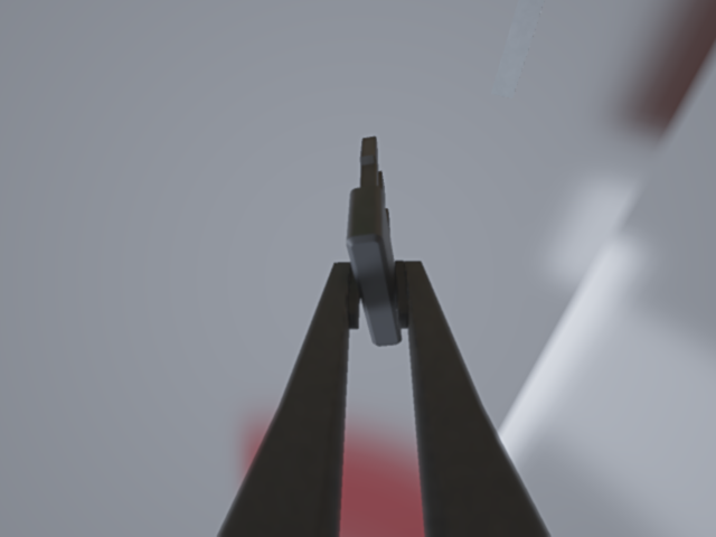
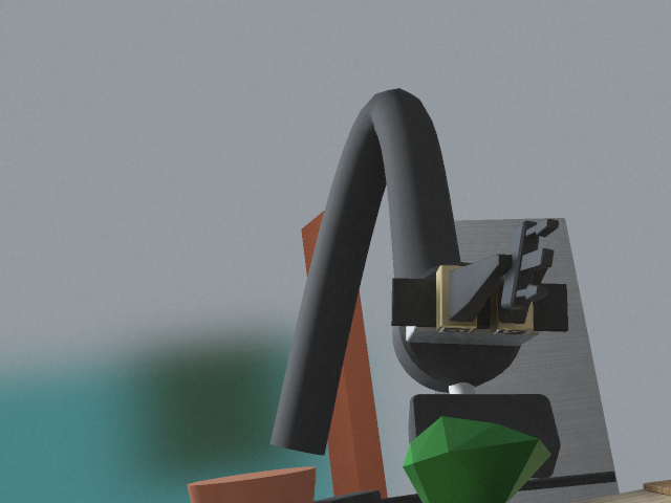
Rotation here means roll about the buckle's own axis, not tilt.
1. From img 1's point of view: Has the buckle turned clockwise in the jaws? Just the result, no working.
No
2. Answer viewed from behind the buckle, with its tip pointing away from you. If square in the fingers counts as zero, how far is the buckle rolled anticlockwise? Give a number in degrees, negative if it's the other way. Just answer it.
8
